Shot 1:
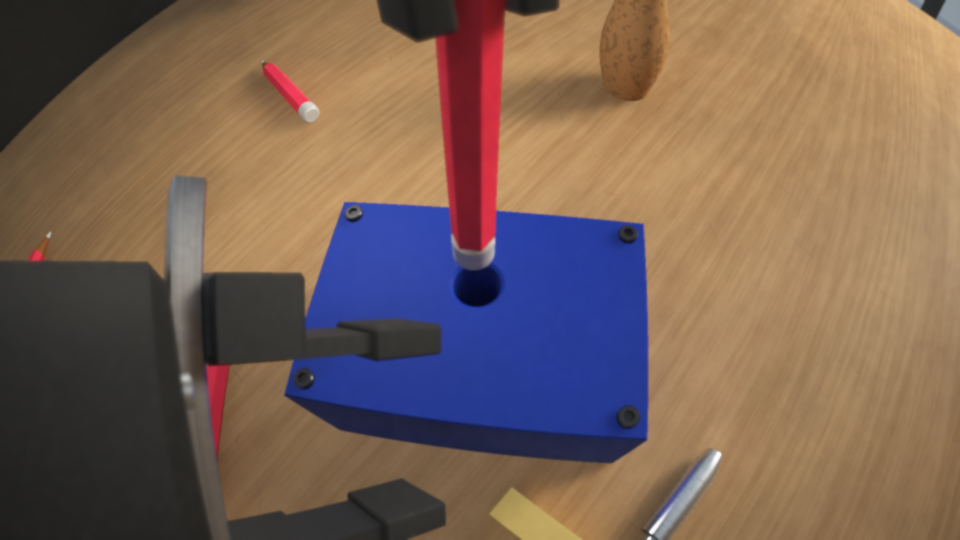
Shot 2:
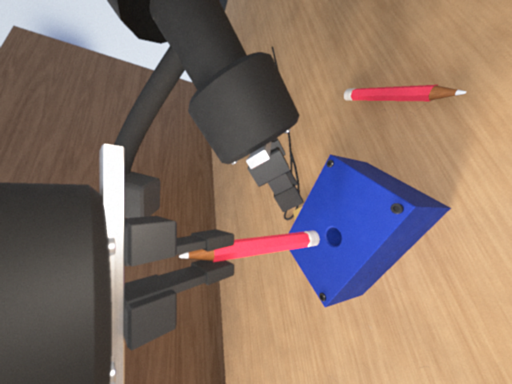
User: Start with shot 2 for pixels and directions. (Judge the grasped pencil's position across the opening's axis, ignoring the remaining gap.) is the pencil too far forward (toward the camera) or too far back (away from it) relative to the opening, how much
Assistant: too far back, 1 mm
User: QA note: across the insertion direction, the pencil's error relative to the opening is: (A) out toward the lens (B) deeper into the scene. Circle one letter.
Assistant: B
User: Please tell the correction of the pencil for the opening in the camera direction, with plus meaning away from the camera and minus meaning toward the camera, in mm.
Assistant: -1 mm
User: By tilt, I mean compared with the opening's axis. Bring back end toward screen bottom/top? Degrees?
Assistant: Toward screen top, 2°
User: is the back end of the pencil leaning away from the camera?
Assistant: yes
